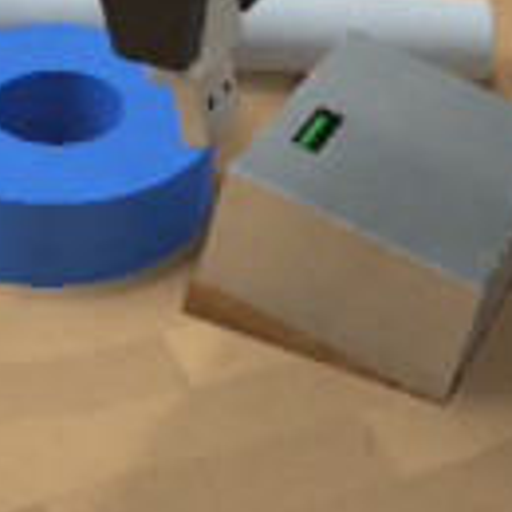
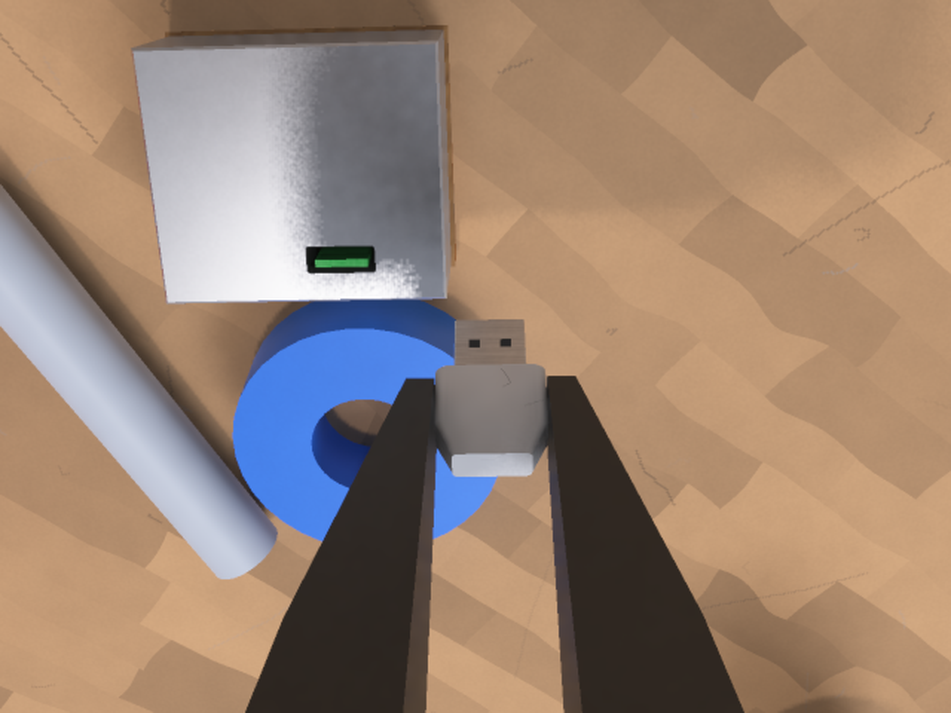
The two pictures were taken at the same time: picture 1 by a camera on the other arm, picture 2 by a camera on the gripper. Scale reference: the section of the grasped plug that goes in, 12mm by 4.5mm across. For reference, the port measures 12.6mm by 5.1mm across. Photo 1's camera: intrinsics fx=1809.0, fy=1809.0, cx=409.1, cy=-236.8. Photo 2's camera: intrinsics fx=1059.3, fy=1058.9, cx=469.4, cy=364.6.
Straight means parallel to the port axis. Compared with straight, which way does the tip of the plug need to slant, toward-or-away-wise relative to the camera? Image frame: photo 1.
Away from the camera
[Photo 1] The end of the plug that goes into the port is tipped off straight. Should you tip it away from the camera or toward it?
away
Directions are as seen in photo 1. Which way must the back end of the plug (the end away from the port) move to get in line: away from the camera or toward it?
Toward it
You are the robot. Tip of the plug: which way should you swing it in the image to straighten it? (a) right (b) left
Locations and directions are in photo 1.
b
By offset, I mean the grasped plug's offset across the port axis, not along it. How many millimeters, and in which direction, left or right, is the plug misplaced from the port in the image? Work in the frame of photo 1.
16.2 mm, left
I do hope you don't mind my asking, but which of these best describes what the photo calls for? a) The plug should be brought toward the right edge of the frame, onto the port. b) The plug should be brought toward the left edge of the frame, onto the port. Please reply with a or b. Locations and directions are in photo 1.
a
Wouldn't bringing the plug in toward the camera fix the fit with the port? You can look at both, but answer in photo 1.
No
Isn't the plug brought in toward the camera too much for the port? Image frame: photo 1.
Yes
